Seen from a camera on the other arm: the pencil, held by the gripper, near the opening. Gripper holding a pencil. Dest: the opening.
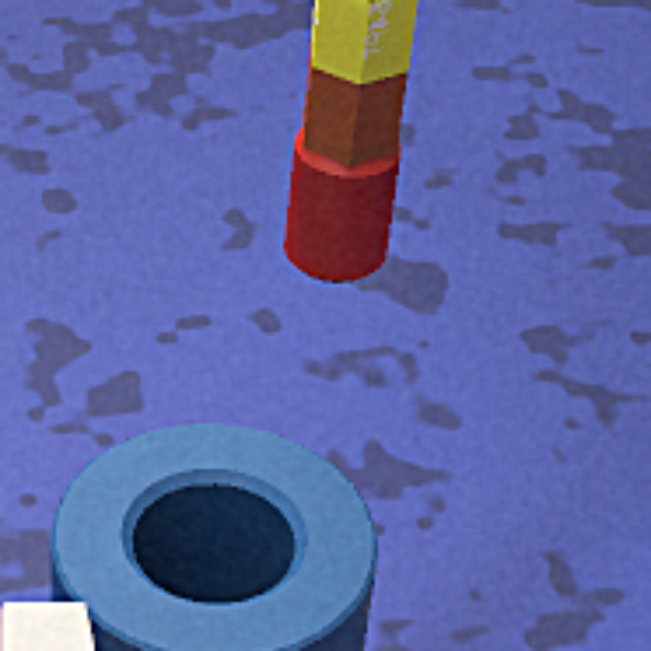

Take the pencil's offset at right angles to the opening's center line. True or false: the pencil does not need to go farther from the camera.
True
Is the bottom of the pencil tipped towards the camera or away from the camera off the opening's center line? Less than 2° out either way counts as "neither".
Towards
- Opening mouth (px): (214, 535)
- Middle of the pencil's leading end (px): (334, 258)
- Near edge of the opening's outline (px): (207, 596)
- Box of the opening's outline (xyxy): [132, 476, 295, 596]
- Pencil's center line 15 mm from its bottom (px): (353, 103)
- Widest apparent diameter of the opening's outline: 164 px
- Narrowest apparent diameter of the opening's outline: 119 px
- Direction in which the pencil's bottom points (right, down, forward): [-0.01, 0.71, 0.71]
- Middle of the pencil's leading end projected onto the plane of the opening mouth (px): (322, 366)
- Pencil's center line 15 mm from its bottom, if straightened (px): (350, 109)
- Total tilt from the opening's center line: 3°
